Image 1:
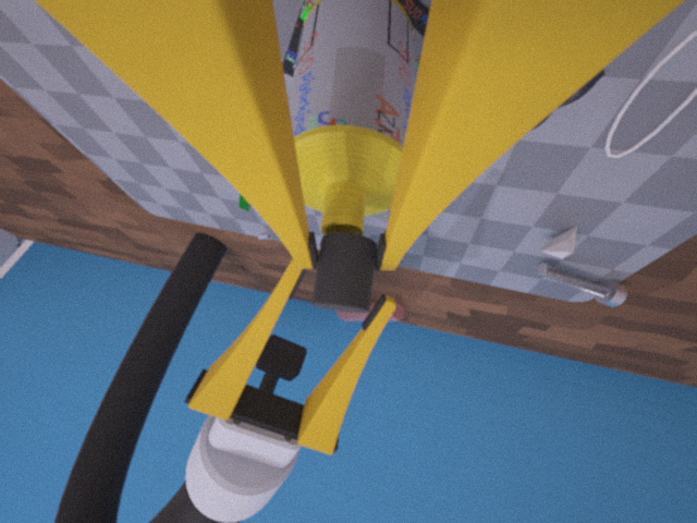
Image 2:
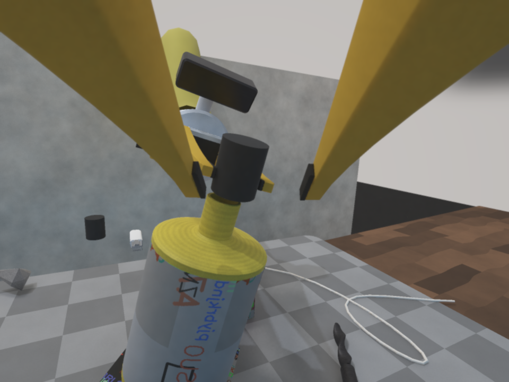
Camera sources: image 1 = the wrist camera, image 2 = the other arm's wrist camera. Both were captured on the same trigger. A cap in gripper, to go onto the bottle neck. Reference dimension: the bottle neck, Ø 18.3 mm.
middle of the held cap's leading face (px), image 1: [349, 242]
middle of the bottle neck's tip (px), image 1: [341, 232]
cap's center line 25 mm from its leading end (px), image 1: [341, 301]
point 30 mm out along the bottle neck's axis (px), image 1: [335, 301]
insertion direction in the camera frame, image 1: [0.07, -0.94, 0.35]
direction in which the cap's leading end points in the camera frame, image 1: [0.13, -0.96, 0.25]
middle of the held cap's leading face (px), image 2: [233, 192]
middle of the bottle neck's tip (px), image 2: [224, 198]
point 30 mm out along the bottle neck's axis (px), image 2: [240, 142]
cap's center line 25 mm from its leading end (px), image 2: [244, 146]
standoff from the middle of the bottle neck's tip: 4.3 mm
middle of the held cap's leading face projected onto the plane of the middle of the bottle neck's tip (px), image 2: [230, 199]
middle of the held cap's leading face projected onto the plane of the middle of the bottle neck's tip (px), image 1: [350, 233]

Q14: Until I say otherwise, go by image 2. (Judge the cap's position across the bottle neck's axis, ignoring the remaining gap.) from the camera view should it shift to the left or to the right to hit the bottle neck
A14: to the left

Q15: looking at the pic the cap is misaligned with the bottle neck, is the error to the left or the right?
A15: to the right

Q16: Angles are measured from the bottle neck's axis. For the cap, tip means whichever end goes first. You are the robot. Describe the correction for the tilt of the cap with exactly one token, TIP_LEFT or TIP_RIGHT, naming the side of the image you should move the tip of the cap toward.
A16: TIP_LEFT

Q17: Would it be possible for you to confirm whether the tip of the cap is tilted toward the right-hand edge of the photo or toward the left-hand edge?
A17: It is tilted toward the right-hand edge.

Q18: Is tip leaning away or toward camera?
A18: away

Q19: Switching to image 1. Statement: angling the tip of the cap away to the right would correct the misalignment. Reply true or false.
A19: false

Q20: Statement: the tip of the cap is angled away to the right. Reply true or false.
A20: true
